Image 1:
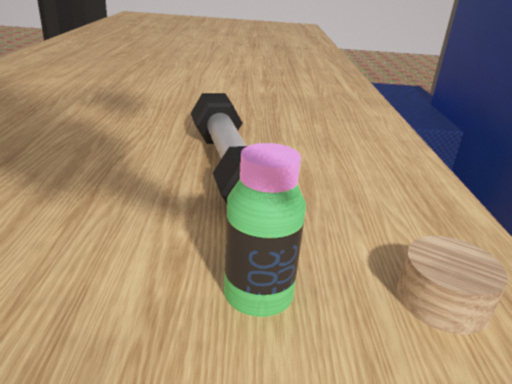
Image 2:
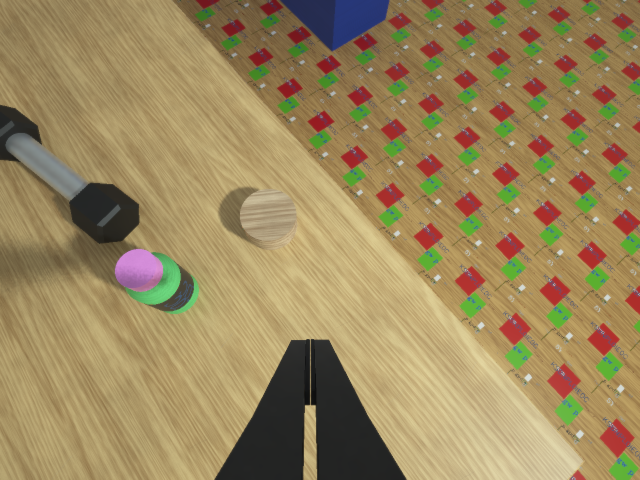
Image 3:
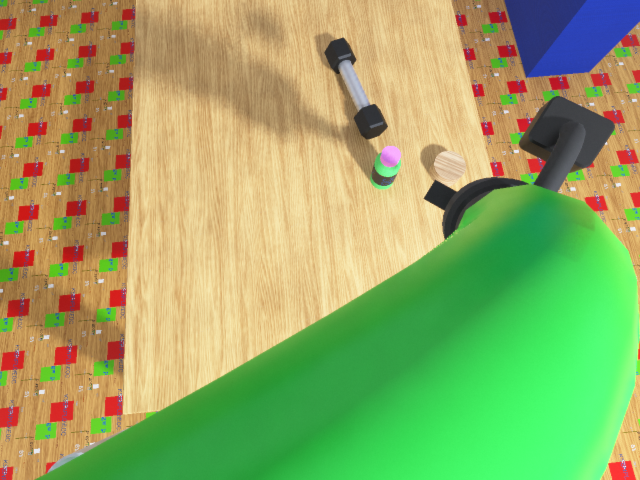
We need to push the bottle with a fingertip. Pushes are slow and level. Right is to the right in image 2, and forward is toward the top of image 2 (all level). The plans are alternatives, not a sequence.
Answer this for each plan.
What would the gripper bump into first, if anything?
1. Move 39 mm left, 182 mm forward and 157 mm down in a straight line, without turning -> Nothing
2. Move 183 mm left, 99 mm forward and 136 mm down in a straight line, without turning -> The bottle
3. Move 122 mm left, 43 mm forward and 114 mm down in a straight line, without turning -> The bottle
